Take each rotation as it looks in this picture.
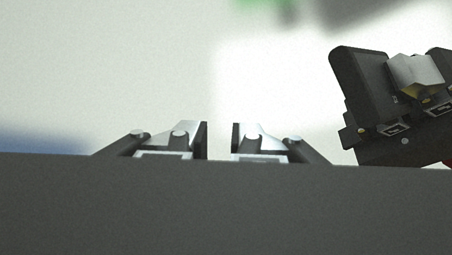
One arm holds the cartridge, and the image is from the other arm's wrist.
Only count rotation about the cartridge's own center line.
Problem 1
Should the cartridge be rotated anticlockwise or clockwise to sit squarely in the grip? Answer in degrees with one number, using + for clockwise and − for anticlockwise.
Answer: -5
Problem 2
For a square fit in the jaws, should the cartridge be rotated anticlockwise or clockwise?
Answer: Anticlockwise
